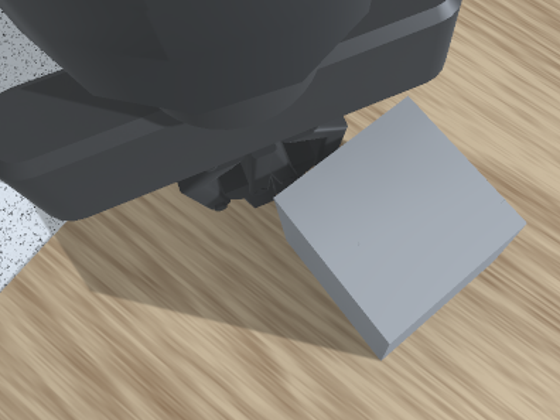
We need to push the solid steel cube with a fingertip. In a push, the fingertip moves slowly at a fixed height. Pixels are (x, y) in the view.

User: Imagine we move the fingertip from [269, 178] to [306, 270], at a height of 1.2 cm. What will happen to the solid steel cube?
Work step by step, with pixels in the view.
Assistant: In the view, it goes mostly down.
The center of mass is at [394, 232]. Projected to the push's height, it's at [391, 243].
The push's line passes left of the center of mass.
Pushing down, left of the center of mass, turns it counterclockwise.
Answer: It slides, and turns counterclockwise by about 20° (seen from above).
